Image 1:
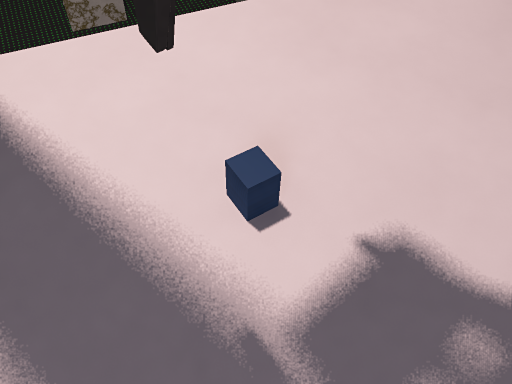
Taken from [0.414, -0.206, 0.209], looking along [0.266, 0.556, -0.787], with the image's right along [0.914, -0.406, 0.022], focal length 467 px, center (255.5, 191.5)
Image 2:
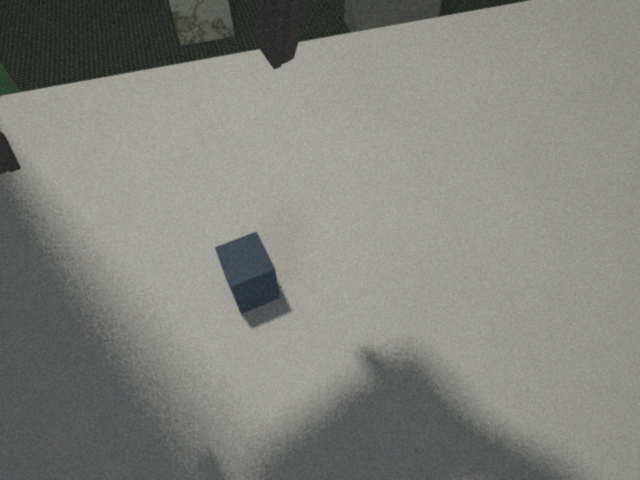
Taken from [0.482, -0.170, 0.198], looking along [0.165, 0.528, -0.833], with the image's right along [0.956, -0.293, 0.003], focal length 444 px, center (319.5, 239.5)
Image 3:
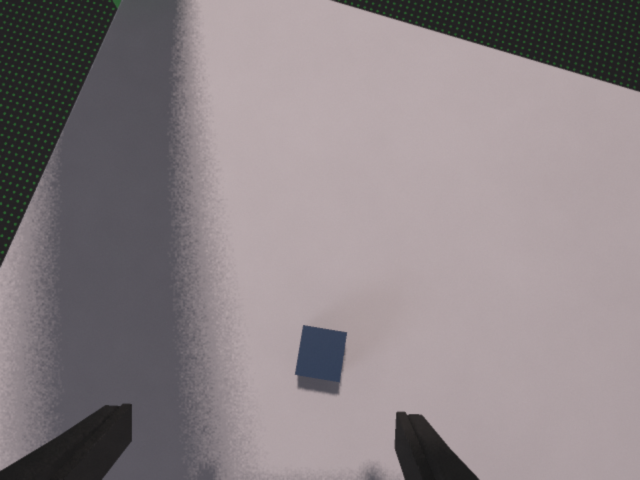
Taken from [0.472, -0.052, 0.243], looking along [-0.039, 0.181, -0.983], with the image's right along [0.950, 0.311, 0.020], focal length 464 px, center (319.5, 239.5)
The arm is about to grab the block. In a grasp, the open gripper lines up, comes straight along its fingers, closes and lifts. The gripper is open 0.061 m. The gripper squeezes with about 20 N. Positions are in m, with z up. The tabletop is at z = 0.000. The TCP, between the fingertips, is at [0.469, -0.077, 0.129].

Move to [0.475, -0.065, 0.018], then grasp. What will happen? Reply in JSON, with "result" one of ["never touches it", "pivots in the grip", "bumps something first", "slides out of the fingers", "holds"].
{"result": "holds"}
